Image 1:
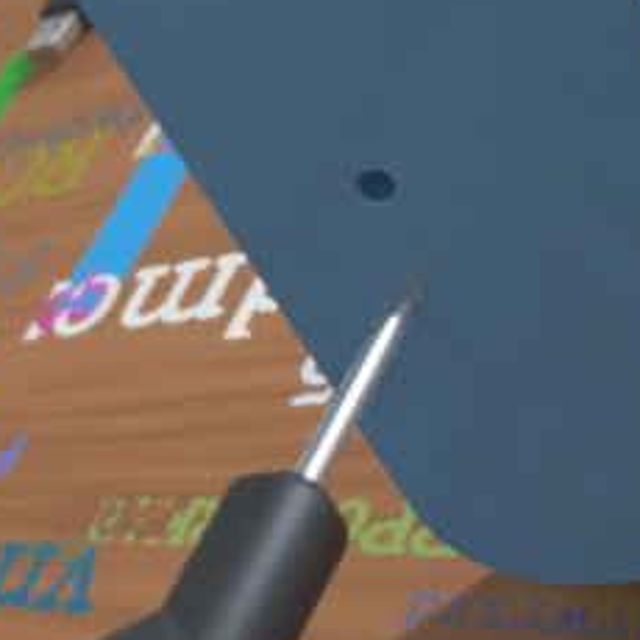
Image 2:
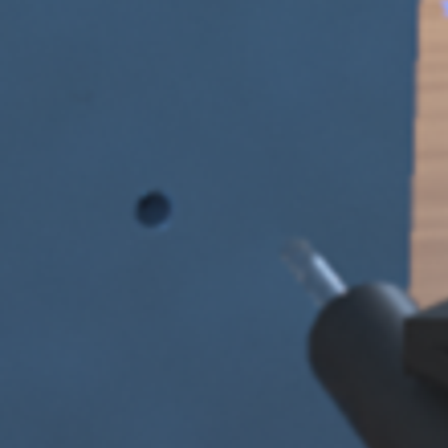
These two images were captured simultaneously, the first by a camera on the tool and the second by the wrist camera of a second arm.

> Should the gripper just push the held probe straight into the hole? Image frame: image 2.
Not yet. Tilt the held probe's back end 7 degrees right and 2 degrees down in the image, pivoting on its leading end. Move the held probe 8 mm left. Then slide it straight in.
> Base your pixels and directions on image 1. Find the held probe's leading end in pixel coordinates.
(427, 255)
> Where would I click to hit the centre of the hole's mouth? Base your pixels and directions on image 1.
(375, 188)
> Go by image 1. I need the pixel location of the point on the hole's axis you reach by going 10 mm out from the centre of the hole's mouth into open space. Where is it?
(341, 278)
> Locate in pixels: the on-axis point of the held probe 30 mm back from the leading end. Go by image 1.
(257, 572)
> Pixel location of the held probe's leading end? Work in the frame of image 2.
(284, 238)
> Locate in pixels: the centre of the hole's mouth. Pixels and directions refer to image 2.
(154, 211)
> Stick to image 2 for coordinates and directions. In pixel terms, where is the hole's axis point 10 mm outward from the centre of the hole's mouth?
(194, 251)
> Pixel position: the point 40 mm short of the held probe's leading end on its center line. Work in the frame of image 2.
(426, 415)
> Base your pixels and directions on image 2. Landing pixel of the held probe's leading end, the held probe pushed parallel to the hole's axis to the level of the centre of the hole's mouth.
(240, 197)
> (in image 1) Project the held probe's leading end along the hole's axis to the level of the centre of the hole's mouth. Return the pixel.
(462, 158)
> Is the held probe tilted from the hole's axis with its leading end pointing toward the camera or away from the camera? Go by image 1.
Toward
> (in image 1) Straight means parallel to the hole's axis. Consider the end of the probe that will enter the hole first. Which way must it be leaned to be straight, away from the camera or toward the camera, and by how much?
Away from the camera, 3°
